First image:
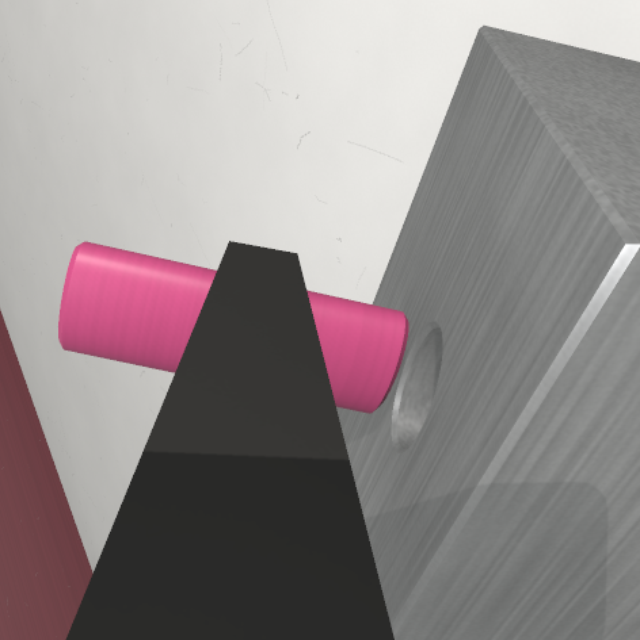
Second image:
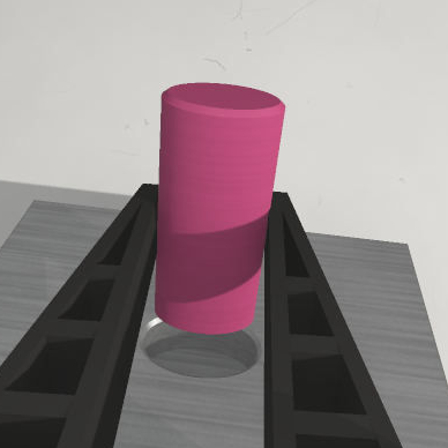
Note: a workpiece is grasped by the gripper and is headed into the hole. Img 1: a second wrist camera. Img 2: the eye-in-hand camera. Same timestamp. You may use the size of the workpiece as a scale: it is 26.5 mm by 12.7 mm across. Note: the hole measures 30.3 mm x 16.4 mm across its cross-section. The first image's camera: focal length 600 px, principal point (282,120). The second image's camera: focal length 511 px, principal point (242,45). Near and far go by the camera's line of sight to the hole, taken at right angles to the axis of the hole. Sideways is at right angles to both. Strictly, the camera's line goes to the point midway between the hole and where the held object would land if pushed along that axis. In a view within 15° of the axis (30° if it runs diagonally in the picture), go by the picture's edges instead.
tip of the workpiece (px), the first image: (389,364)
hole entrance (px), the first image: (415,387)
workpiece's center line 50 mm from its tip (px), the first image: (154,313)
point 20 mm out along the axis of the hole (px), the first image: (318,366)
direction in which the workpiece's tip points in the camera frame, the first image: [0.97, 0.23, 0.06]
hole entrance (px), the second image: (200,342)
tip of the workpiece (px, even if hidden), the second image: (204,314)
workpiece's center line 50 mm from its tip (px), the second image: (217,162)
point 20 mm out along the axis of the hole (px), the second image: (203,286)
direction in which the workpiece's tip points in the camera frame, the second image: [-0.09, 0.91, 0.41]
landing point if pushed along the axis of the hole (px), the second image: (203,327)
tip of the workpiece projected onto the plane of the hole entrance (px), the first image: (412,369)
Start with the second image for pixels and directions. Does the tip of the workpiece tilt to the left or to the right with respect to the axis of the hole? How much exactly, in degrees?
left, 1°
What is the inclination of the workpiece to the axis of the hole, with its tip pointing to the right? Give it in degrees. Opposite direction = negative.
-1
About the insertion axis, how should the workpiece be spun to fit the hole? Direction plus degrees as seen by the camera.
CW 3°
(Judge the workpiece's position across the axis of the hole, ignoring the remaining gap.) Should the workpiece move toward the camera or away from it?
toward
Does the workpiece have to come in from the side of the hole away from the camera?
Yes
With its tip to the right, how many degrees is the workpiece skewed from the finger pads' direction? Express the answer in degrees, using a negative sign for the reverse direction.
-3
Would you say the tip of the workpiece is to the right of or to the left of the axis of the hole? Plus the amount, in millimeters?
right, 0.5 mm
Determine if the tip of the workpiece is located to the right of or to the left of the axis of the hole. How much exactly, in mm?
right, 0.5 mm
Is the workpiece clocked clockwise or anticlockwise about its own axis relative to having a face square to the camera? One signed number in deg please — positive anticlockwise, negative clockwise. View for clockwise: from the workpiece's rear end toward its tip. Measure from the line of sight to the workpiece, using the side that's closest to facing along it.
-1
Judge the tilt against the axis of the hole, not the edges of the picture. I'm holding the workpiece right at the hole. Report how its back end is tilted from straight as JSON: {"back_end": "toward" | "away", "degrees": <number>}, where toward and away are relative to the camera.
{"back_end": "toward", "degrees": 2}
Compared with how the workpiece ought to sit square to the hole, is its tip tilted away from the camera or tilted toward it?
Away from the camera
